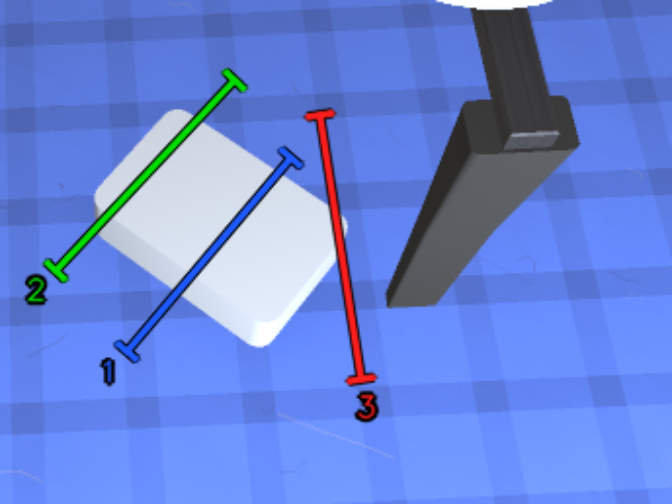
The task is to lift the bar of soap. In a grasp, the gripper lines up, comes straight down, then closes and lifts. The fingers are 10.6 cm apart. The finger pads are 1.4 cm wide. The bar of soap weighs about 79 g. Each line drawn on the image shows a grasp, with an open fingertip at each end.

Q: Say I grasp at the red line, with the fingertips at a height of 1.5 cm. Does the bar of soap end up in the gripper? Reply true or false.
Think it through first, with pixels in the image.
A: Open fingertips: (319, 115) and (361, 379)
Way in: clear.
The fingers overlap it by 0.9 cm from their tips.
They meet a corner or a slope.
That's too steep for friction to hold.
Answer: false
